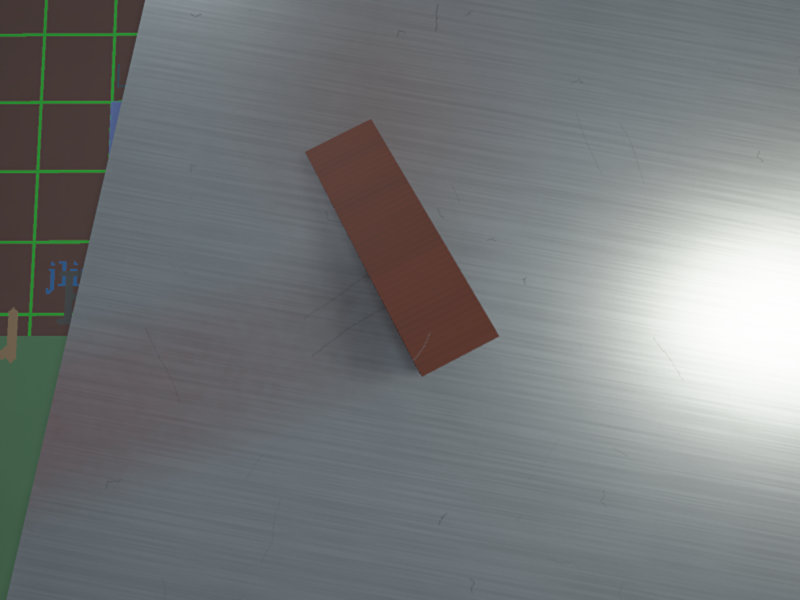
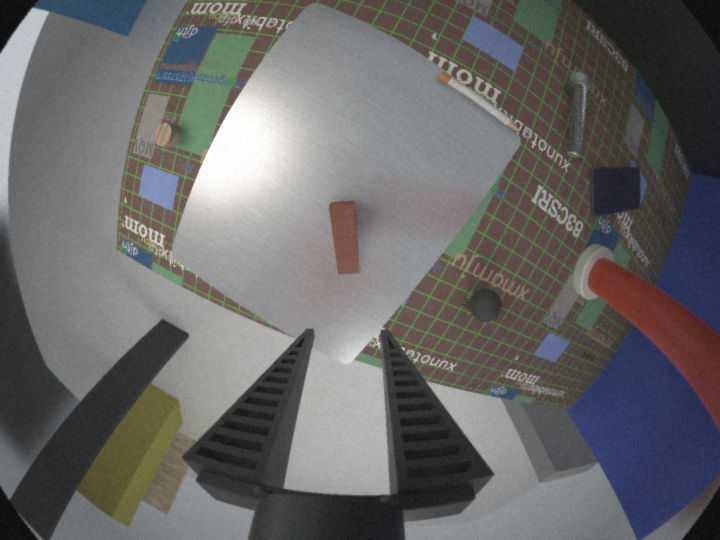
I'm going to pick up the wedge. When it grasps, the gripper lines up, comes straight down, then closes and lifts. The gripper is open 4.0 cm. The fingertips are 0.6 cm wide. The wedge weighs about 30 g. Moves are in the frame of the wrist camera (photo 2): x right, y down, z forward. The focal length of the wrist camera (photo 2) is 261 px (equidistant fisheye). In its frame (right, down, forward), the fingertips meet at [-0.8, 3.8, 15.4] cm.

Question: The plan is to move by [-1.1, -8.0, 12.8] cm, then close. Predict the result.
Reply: It's held firmly, and lifts cleanly.

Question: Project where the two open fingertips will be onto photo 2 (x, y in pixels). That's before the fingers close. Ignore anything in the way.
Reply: [324, 231] and [360, 230]

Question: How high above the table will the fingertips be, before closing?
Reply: 1.4 cm

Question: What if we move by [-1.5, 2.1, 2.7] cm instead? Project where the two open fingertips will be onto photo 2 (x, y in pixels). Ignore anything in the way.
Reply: [301, 350] and [356, 352]

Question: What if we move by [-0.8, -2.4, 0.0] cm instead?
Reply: [301, 292] and [367, 293]

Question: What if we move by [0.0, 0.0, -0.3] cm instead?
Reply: [313, 333] and [380, 334]

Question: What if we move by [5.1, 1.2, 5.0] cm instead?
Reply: [389, 332] and [437, 331]

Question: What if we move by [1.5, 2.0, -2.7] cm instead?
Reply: [336, 381] and [412, 380]

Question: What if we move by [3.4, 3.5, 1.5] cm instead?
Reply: [368, 375] and [425, 373]

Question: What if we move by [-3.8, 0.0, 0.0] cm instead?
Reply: [256, 329] and [316, 332]

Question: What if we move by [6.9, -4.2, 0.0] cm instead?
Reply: [427, 263] and [486, 263]
